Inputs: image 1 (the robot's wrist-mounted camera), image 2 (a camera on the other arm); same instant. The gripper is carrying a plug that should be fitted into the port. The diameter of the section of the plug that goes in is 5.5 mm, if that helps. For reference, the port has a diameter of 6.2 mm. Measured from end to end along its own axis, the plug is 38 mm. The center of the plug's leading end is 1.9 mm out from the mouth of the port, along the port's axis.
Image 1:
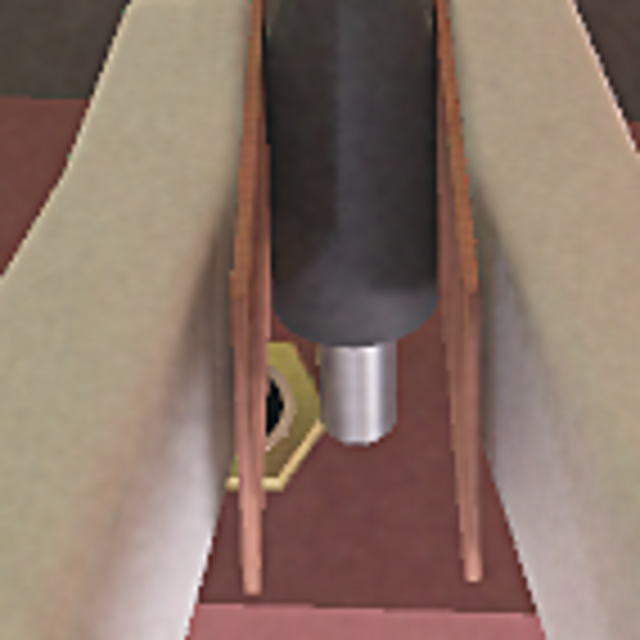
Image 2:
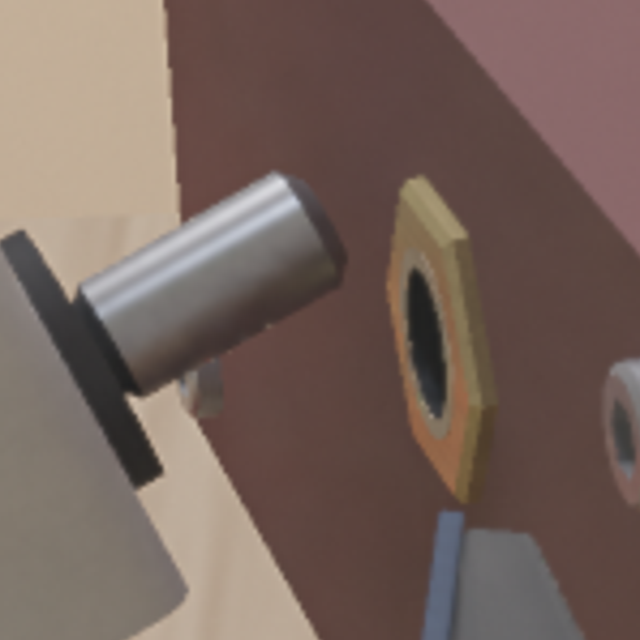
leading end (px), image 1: (358, 426)
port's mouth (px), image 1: (241, 407)
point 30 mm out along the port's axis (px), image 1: (234, 157)
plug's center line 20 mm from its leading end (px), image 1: (353, 183)
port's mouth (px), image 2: (426, 343)
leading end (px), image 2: (324, 219)
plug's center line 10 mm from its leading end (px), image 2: (114, 339)
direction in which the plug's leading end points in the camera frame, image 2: [0.86, -0.50, 0.08]
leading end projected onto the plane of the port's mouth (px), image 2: (368, 213)
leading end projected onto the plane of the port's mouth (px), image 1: (358, 440)

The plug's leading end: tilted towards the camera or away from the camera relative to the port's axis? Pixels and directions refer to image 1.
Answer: towards

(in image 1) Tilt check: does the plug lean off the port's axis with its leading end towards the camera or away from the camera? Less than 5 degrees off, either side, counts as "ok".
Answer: towards

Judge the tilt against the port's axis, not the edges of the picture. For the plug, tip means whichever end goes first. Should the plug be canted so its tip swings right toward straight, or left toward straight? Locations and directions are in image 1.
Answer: Left

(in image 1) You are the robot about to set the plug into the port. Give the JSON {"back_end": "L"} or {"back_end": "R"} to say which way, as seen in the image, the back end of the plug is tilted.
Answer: {"back_end": "L"}

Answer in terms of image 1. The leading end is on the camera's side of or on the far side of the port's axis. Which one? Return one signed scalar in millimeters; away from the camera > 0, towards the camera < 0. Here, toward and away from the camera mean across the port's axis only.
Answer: -2.9

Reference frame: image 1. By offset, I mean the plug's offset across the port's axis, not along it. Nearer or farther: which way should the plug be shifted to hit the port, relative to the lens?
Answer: Farther

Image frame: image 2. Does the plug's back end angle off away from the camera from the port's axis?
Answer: yes

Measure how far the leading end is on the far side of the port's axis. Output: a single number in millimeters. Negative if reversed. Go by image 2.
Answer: +7.1

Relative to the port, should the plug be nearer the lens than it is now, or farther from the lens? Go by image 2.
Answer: Nearer
